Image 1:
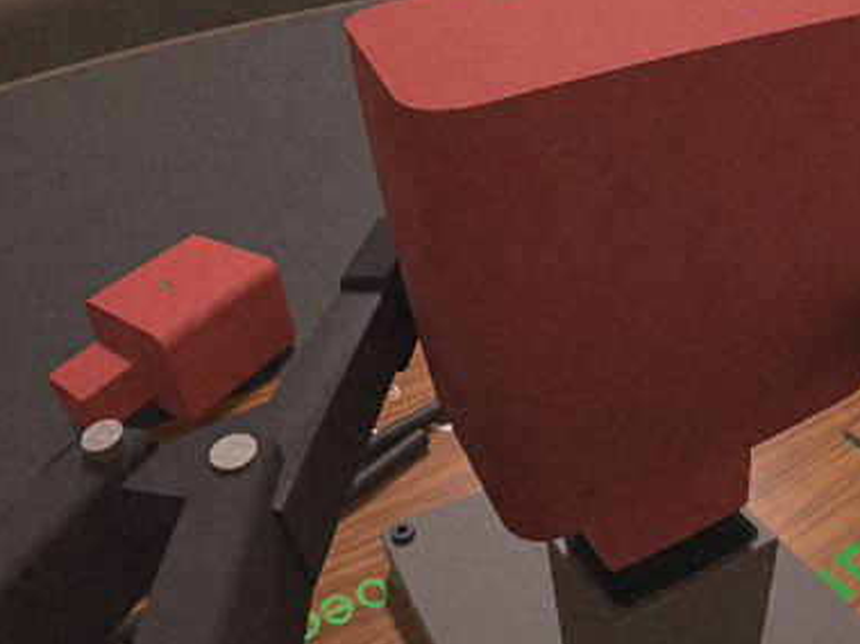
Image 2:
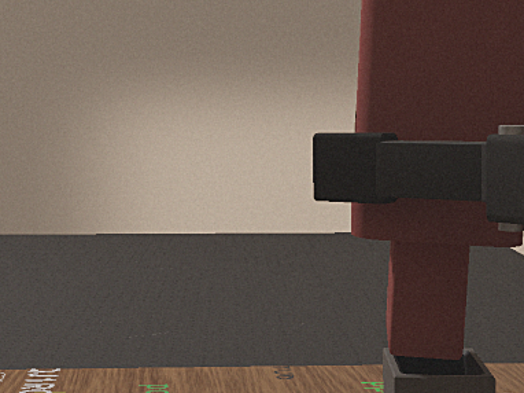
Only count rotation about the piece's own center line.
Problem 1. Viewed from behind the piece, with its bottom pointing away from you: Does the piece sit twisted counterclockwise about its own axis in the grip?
yes
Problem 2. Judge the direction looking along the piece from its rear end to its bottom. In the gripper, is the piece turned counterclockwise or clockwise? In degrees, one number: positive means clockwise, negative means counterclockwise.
-29.1
